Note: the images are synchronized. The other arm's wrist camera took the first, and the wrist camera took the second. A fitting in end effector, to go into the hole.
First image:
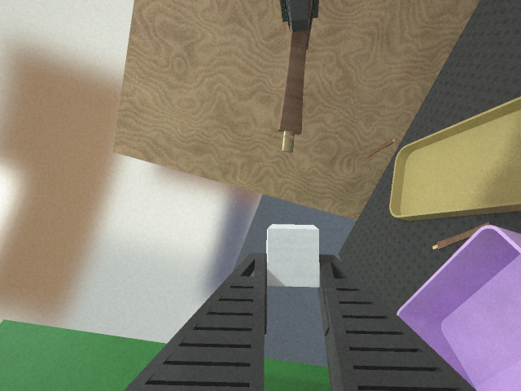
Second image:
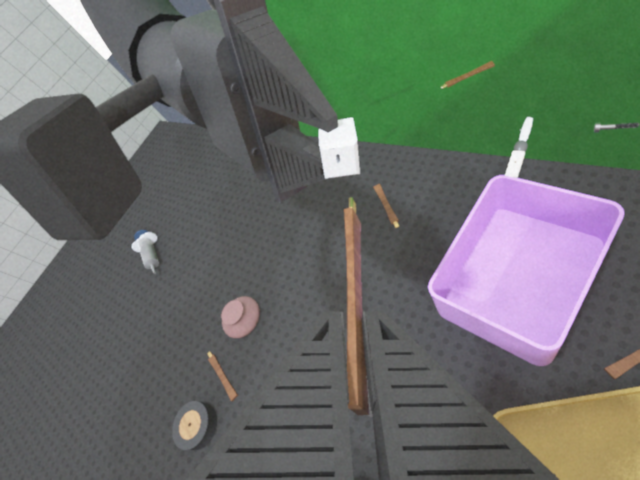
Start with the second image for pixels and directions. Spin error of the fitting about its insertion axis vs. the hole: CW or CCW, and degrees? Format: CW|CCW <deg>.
CCW 15
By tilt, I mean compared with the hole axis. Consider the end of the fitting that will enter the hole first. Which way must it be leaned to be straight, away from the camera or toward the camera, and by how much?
Away from the camera, 5°
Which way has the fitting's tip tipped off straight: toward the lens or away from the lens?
Toward the lens, by 5°.
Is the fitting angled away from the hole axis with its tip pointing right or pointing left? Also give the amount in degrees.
5° right
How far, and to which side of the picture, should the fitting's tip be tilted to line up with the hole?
5° to the left
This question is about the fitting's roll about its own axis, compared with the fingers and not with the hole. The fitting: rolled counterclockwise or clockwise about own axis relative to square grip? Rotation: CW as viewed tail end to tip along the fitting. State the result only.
Counterclockwise
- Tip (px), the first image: (287, 151)
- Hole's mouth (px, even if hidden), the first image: (287, 225)
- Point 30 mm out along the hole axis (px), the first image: (287, 138)
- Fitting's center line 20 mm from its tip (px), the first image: (292, 97)
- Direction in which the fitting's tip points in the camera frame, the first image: [-0.10, 0.99, -0.08]
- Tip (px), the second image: (352, 201)
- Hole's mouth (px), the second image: (338, 158)
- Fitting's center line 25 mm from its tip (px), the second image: (353, 261)
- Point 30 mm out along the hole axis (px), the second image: (343, 209)
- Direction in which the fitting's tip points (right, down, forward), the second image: [0.04, -0.77, 0.63]
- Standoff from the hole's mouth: 26 mm
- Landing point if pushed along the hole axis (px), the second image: (346, 158)
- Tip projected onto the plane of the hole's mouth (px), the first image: (286, 225)
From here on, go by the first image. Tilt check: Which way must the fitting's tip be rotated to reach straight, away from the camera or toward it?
The tip must be rotated 4° toward the camera.
